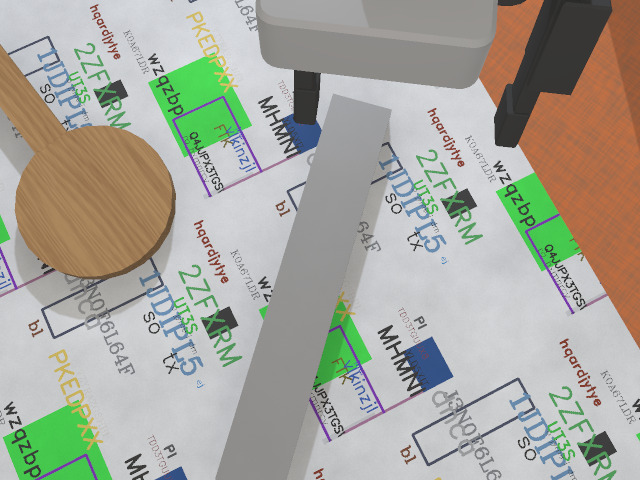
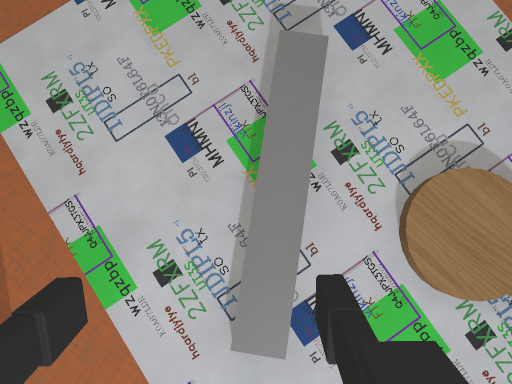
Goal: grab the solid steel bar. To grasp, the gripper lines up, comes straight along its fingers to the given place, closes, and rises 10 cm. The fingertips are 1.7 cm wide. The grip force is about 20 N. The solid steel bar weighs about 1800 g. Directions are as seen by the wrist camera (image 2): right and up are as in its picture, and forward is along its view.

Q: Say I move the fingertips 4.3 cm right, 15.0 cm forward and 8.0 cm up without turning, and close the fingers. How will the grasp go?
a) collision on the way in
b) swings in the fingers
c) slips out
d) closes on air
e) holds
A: c

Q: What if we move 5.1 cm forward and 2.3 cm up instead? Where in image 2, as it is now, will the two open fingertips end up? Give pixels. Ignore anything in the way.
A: [134, 225] and [298, 223]

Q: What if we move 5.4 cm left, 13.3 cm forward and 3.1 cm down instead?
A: [104, 284] and [215, 283]

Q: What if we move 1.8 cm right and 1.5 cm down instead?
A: [132, 340] and [363, 338]

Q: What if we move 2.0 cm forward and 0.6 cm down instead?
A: [108, 298] and [307, 296]
